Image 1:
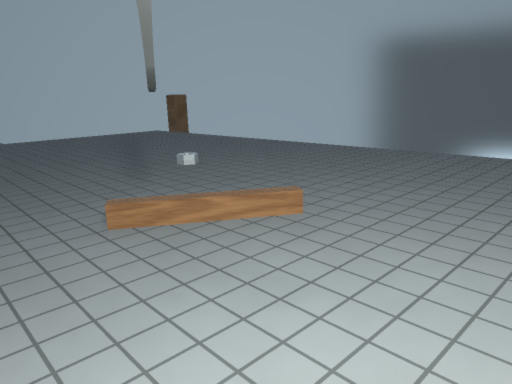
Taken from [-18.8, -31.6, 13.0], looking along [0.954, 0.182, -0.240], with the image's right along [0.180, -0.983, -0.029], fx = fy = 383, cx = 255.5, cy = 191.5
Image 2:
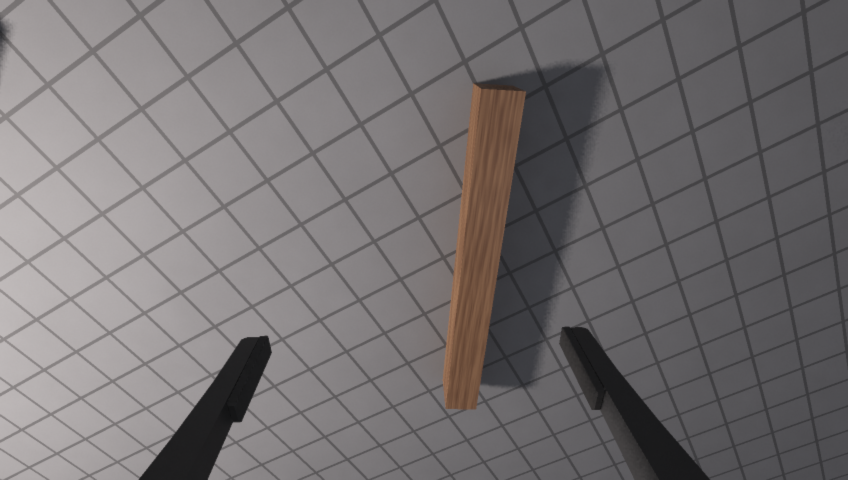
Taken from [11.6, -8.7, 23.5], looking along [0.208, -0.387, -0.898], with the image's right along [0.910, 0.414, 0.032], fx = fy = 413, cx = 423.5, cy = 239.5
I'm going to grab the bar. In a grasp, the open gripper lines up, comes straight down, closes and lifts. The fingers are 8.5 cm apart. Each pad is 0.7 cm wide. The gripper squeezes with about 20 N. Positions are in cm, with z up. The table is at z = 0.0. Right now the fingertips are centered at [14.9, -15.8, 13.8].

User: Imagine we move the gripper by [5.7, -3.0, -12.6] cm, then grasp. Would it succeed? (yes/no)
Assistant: yes
